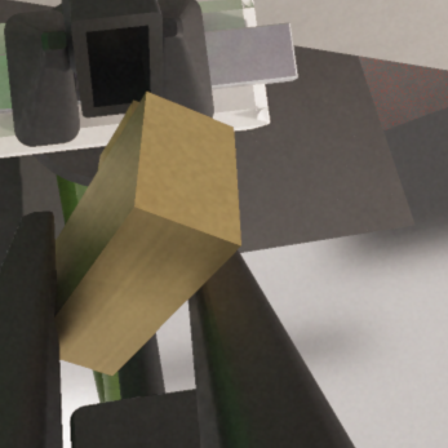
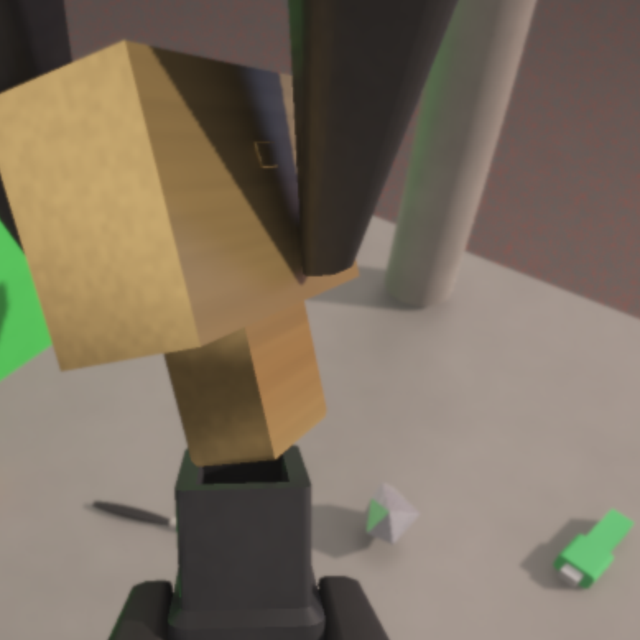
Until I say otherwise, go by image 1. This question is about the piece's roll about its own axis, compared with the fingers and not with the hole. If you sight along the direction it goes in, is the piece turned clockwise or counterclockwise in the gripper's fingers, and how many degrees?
Clockwise, 26 degrees

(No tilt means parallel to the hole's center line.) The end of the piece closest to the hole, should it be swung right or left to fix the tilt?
It should be swung left.

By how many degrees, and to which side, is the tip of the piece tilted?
12° to the right

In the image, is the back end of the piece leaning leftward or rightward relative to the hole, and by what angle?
Leftward, 12°

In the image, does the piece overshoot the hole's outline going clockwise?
Yes.

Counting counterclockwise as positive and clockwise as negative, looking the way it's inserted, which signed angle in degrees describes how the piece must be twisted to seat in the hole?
27°

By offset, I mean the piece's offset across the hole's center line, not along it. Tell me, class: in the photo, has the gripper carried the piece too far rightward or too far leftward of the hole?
It has carried it too far rightward.

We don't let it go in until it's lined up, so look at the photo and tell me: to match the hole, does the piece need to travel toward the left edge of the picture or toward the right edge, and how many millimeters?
Toward the left edge, 1.2 mm

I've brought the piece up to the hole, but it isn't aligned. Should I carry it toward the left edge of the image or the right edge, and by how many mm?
The left edge, 1.2 mm

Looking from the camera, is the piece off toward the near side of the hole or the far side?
Far side

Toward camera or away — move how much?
11.5 mm toward the camera.
